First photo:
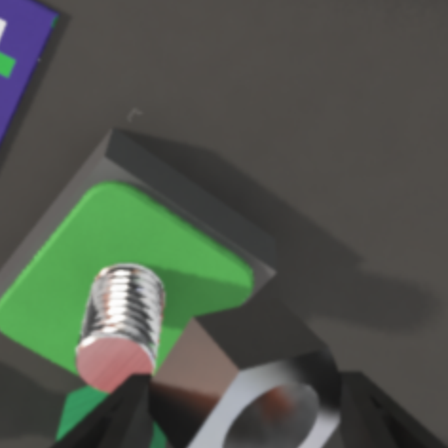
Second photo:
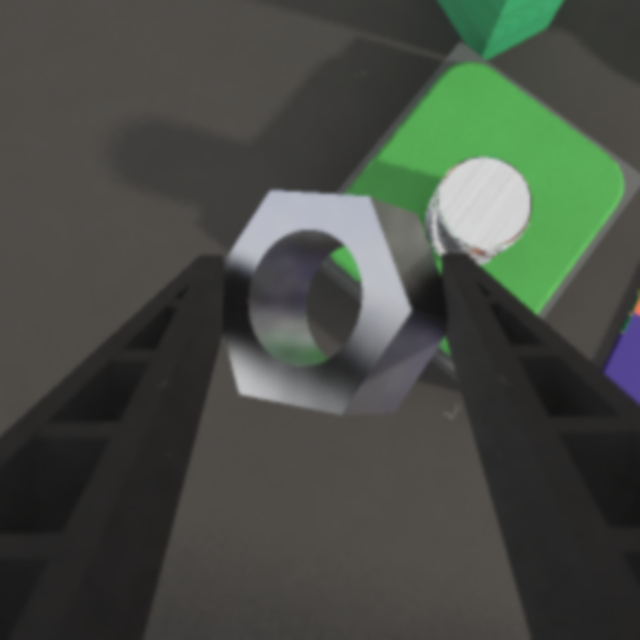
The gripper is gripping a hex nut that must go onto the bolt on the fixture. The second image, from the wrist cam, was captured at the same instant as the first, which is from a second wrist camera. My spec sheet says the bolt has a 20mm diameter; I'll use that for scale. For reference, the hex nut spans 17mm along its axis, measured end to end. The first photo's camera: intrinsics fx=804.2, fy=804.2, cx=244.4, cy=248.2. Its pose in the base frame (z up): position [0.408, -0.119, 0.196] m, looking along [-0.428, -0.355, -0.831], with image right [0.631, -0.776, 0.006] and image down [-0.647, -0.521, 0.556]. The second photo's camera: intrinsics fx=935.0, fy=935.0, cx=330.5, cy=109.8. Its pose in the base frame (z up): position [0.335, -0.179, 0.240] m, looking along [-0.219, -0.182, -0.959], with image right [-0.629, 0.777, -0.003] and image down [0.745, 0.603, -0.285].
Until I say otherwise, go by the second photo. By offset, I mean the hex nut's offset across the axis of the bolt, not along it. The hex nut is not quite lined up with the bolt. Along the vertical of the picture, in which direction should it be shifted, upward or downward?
Upward
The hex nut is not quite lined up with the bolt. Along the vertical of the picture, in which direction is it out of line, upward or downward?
Downward
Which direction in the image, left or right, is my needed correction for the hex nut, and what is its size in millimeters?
Right, 27.1 mm
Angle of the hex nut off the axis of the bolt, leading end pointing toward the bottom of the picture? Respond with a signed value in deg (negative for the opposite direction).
0
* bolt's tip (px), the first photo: (114, 365)
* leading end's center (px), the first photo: (224, 374)
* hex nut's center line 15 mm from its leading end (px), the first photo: (265, 422)
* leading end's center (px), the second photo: (357, 304)
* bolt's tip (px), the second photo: (485, 201)
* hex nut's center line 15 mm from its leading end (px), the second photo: (310, 297)
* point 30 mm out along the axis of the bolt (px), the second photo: (512, 167)
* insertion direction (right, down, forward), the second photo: [0.00, 0.28, 0.96]
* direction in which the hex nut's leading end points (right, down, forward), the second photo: [0.51, 0.25, 0.82]
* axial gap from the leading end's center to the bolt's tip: 28.3 mm
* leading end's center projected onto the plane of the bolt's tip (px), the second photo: (354, 317)
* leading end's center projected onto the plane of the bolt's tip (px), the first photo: (226, 287)
